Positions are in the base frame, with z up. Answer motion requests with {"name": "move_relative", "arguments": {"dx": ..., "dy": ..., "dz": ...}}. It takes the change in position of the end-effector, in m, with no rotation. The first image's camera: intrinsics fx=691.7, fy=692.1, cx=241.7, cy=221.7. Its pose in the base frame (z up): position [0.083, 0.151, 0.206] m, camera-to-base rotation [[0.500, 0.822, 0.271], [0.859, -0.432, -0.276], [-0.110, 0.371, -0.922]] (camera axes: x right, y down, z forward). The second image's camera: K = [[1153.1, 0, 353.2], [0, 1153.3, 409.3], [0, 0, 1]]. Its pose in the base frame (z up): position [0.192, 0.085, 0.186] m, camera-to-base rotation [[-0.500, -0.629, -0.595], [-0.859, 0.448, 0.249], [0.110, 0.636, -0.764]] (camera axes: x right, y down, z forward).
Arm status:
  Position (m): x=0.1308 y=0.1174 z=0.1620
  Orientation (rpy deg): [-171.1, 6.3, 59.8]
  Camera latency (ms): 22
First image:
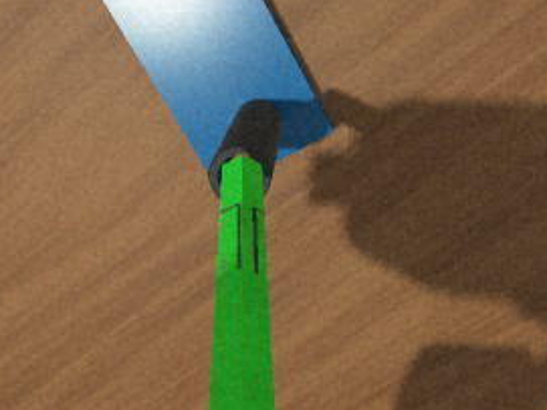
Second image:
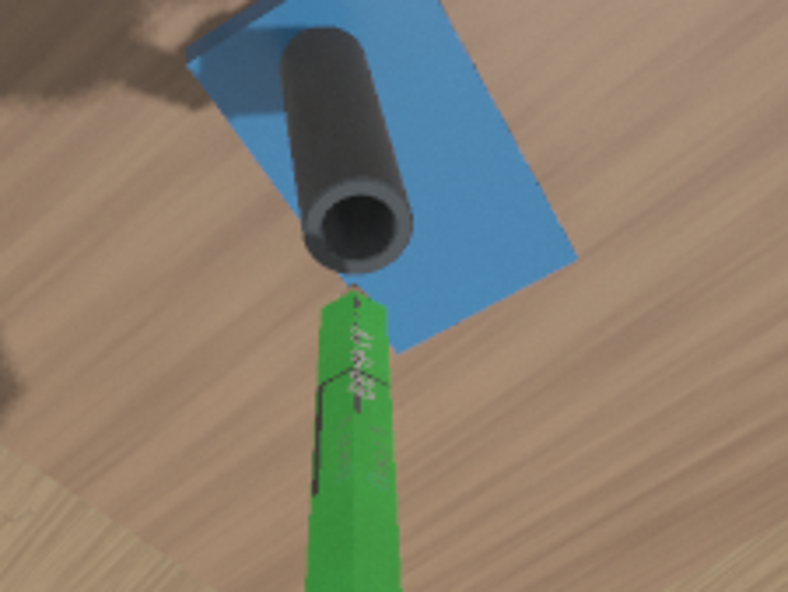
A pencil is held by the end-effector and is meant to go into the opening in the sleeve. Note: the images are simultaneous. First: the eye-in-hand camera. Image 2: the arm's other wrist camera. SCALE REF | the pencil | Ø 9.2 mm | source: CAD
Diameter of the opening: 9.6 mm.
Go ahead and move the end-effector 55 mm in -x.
{"name": "move_relative", "arguments": {"dx": -0.0550, "dy": 0.0000, "dz": 0.0000}}
